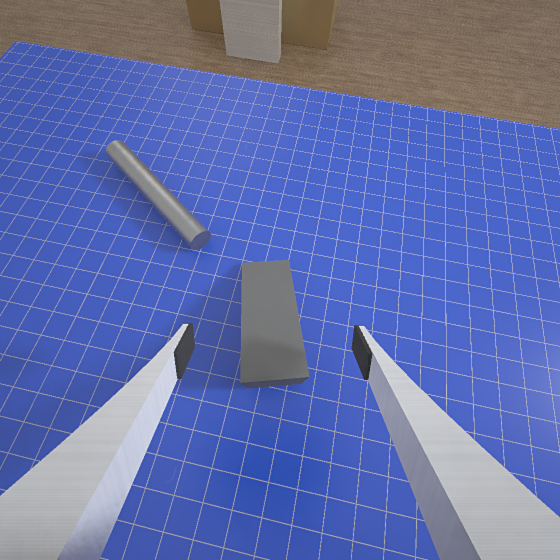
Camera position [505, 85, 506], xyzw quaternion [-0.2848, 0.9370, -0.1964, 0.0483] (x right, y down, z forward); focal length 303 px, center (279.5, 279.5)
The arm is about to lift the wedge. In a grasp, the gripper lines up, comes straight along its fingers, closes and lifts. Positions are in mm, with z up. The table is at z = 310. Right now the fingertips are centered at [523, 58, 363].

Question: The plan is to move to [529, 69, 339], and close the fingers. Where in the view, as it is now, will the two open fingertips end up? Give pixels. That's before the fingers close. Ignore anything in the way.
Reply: [183, 355] and [322, 356]

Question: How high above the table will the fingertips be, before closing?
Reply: 29 mm

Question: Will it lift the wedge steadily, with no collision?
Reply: Yes

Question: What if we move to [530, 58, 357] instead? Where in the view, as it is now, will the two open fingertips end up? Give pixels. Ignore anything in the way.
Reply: [185, 329] and [336, 330]

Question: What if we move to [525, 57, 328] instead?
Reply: [206, 345] and [334, 346]

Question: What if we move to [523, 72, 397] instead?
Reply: [145, 345] and [356, 347]

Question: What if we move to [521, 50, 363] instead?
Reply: [208, 322] and [363, 324]

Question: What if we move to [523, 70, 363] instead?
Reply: [175, 356] and [338, 357]

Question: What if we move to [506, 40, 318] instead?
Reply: [251, 343] and [372, 344]
